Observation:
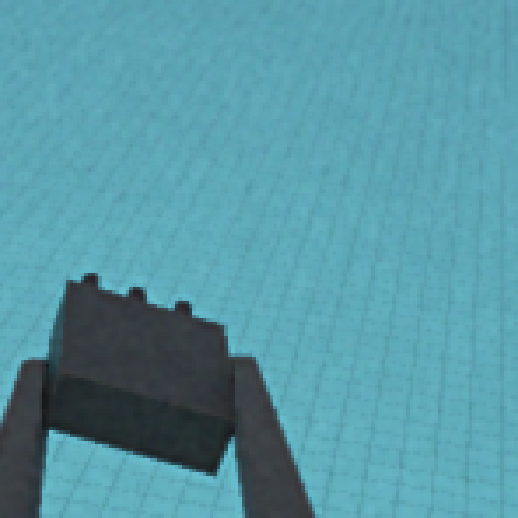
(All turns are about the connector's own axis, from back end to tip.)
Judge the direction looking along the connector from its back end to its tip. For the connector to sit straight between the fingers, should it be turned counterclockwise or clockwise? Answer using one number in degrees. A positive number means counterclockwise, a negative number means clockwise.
19

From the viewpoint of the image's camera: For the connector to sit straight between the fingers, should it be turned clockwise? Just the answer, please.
No

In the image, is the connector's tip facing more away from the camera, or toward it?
Away

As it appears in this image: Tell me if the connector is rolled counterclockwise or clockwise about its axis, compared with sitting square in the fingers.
Clockwise

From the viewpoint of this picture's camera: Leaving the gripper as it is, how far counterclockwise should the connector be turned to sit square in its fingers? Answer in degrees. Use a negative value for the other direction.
19
